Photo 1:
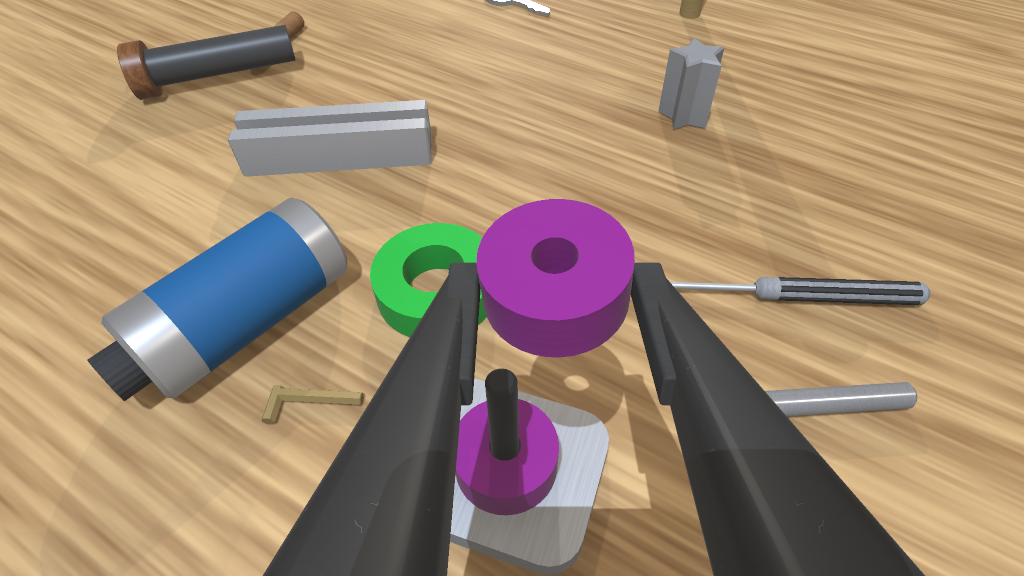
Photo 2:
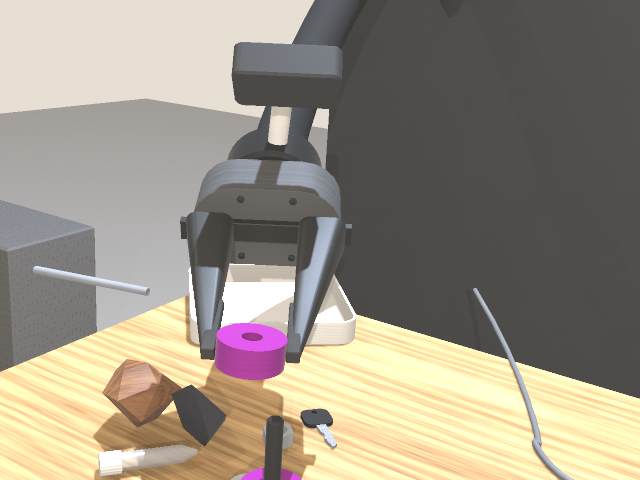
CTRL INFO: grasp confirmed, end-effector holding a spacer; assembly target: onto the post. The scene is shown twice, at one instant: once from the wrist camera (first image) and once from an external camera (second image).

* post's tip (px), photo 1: (501, 380)
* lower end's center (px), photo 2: (249, 364)
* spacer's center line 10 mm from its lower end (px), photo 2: (251, 347)
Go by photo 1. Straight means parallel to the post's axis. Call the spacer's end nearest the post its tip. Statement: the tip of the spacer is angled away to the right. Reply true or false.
true
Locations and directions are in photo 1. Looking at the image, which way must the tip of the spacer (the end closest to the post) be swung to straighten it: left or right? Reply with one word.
left
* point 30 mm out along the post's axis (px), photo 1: (497, 321)
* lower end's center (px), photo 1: (555, 295)
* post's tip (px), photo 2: (275, 418)
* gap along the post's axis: 35 mm
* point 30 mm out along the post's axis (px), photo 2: (277, 370)
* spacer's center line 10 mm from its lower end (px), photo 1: (555, 271)
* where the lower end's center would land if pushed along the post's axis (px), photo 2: (247, 421)
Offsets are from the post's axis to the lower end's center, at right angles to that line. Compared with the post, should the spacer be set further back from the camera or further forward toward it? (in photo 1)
Further forward
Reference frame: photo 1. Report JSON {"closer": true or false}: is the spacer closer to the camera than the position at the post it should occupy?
{"closer": false}
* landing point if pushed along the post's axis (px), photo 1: (551, 366)
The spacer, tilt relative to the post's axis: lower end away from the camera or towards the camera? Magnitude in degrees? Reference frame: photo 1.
2° away
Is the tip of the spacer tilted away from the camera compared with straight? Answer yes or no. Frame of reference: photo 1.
yes
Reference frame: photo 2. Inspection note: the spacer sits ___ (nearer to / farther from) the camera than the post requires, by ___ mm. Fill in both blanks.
Nearer to, 4 mm
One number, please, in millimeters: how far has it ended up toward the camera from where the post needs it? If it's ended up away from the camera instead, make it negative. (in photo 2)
+4 mm
